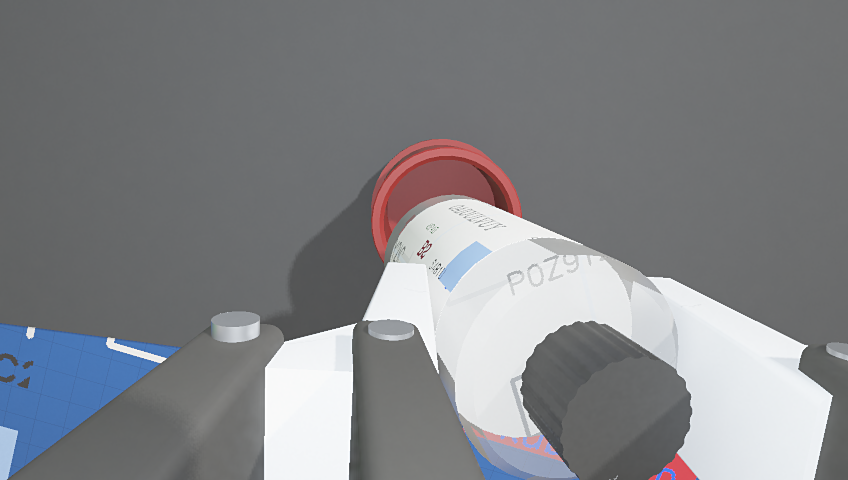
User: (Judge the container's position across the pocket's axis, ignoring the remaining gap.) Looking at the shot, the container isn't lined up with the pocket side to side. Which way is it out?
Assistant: Left

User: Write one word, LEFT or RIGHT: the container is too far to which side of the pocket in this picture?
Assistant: LEFT

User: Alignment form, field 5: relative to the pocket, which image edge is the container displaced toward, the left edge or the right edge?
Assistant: Left edge

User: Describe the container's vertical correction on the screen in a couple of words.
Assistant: Move it up

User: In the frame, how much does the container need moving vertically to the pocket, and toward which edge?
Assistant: 5.4 mm, toward the top edge

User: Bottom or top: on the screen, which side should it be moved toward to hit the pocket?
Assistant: top

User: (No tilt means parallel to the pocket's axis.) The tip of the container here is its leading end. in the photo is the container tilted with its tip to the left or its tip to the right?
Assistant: left
